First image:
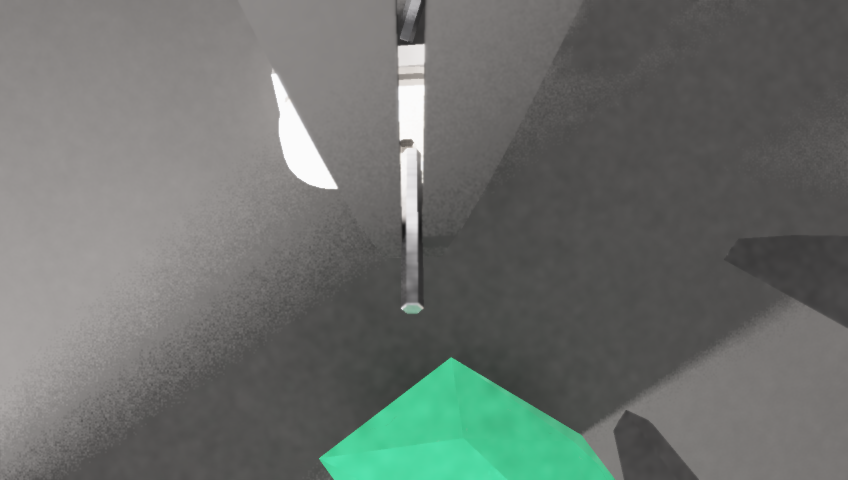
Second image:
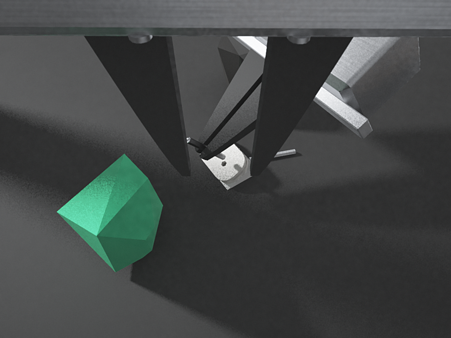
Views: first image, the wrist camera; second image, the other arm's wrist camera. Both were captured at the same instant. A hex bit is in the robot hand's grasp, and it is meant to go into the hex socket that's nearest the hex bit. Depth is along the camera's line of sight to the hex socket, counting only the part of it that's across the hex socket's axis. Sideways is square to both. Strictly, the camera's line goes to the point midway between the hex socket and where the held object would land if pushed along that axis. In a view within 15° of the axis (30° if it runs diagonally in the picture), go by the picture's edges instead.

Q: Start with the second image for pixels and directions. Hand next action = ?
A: Tilt the hex bit's rear end 10.0 deg toward the top of the picture and 4.0 deg nearer to the camera, pivoting on its leading end. Twist it 2.8 deg anticlockwise, as seen from its rear end. Move the hex bit 3.3 mm toward the bottom of the picture and 1.4 mm further from the camera. Then slide it straight in.
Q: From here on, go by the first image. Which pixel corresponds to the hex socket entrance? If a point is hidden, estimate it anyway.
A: [406, 146]
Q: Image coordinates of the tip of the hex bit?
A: [411, 153]
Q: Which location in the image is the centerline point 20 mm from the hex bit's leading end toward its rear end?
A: [412, 233]
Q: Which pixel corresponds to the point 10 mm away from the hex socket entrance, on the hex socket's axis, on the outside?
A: [408, 175]
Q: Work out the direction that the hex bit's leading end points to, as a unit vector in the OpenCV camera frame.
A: [-0.01, -0.82, 0.57]
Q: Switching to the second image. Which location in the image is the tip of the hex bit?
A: [223, 157]
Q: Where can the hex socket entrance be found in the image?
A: [223, 163]
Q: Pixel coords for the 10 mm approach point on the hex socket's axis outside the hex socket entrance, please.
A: [217, 158]
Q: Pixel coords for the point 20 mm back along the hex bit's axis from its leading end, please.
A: [205, 148]
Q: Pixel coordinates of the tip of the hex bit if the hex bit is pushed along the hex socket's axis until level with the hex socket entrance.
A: [228, 161]
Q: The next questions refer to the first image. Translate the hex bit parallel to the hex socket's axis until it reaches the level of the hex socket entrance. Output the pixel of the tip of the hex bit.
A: [410, 132]
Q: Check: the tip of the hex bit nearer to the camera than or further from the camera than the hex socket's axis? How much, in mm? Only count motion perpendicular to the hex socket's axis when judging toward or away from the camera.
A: 3.5 mm nearer
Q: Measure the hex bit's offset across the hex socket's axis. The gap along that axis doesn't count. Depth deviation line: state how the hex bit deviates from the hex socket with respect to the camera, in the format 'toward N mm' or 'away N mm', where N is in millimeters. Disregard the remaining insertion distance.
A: toward 3.5 mm
